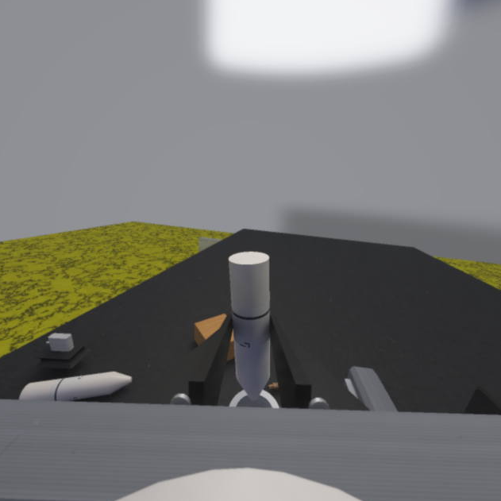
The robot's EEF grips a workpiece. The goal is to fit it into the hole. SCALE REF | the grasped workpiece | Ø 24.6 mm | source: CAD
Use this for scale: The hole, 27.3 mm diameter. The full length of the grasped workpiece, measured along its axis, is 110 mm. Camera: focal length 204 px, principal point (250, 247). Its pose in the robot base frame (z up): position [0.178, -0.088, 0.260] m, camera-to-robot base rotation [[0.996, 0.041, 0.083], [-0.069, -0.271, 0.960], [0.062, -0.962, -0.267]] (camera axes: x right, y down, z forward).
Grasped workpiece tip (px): (253, 396)
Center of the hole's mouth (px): (254, 412)
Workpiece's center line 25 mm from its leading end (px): (252, 369)
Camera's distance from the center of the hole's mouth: 18.4 cm
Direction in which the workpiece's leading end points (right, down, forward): [0.03, 0.96, 0.27]
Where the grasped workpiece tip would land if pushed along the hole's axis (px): (253, 396)

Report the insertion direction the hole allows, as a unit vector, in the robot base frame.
[0.04, 0.01, -1.00]

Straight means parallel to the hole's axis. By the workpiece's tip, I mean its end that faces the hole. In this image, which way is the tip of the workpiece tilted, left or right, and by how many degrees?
Right, 3 degrees

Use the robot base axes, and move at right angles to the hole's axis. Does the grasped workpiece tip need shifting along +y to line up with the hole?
No

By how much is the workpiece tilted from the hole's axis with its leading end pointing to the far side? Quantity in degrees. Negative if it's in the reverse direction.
-1

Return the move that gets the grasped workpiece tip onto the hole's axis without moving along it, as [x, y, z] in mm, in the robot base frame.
[-0.8, -11.3, -0.1]

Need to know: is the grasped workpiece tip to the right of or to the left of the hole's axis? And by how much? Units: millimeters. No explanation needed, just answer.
Left, 0.6 mm

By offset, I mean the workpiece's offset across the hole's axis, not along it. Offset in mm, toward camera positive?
-11.3 mm
